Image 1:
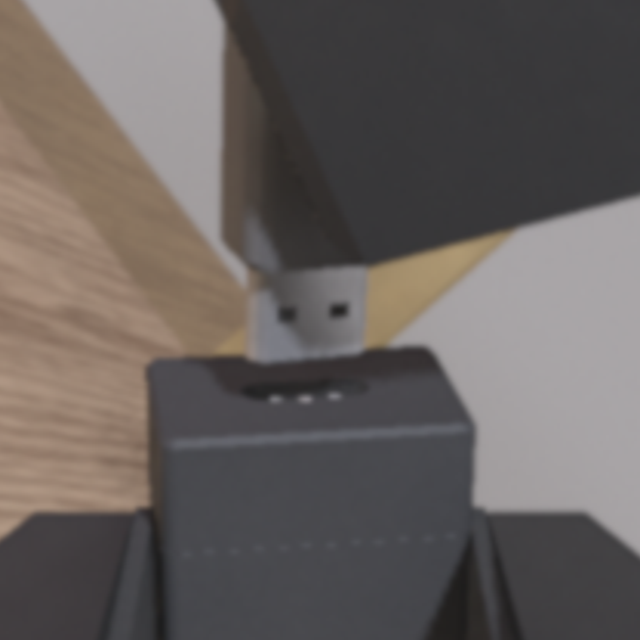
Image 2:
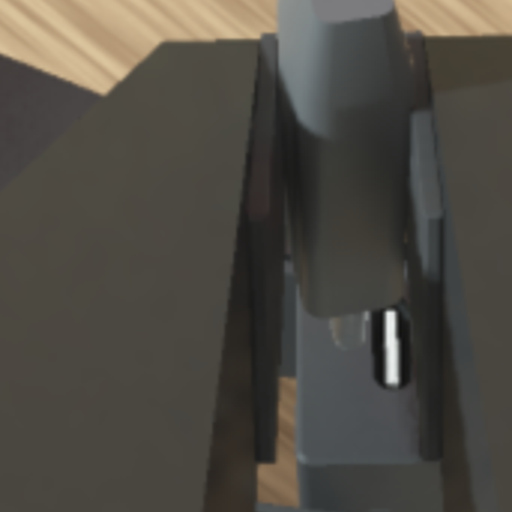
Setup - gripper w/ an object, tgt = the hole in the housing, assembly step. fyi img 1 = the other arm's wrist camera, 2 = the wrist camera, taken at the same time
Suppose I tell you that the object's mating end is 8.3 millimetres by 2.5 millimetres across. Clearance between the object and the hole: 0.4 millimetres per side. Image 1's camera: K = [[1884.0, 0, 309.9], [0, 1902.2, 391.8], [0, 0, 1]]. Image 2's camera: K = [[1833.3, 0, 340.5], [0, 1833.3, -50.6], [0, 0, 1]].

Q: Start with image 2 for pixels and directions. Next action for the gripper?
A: Twist the object 11.5° clockwise, as seen from its rear end. Shift the object 4.0 mm right and 0.5 mm towards the camera. Then slide it straight in.
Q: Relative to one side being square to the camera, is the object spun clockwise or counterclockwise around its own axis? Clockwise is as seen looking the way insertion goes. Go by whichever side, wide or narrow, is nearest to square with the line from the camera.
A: counterclockwise
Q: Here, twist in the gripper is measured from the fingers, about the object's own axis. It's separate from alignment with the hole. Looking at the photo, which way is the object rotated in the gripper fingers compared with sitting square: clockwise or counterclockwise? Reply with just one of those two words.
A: counterclockwise
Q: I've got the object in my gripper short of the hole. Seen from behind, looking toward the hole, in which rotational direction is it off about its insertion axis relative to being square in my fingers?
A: Counter-clockwise
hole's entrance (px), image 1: [305, 389]
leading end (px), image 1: [305, 354]
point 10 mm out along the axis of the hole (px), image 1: [305, 250]
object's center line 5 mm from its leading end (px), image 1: [307, 282]
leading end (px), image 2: [341, 306]
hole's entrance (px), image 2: [391, 341]
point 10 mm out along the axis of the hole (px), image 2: [392, 270]
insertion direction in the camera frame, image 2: [0.01, 0.70, 0.72]
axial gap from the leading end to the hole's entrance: 4.2 mm
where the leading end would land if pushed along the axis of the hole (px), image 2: [342, 335]
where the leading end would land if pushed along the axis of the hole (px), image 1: [304, 412]
